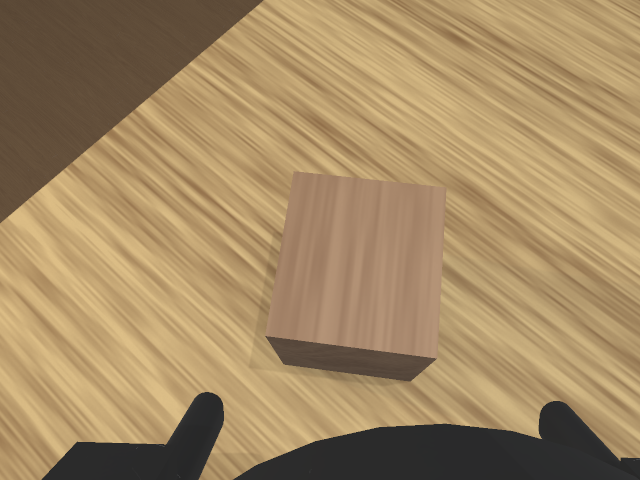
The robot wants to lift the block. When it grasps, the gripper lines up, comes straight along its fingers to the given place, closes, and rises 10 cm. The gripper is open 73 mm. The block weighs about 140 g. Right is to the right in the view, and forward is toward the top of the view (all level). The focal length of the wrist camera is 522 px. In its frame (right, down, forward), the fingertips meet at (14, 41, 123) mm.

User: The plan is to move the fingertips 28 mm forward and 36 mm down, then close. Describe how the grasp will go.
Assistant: The fingers miss it, and close on air.

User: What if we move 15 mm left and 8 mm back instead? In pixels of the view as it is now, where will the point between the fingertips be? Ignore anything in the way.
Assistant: (314, 450)

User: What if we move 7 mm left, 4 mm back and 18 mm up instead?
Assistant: (354, 429)

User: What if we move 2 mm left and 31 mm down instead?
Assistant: (364, 420)

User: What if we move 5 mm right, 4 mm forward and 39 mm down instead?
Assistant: (385, 407)

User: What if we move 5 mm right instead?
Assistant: (398, 414)

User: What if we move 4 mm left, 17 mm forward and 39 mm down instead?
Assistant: (354, 363)

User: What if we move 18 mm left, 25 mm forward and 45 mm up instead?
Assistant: (288, 247)

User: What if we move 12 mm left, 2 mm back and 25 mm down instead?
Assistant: (330, 427)
